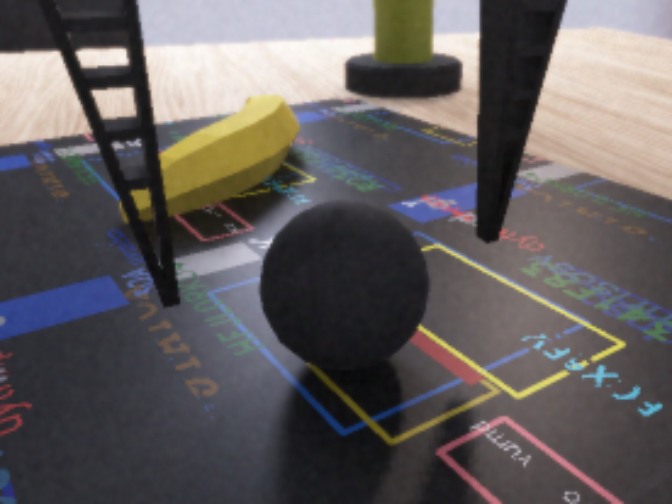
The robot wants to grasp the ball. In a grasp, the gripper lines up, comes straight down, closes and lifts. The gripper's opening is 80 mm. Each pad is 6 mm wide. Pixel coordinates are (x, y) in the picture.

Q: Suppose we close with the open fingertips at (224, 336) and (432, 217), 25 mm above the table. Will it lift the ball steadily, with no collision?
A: Yes.
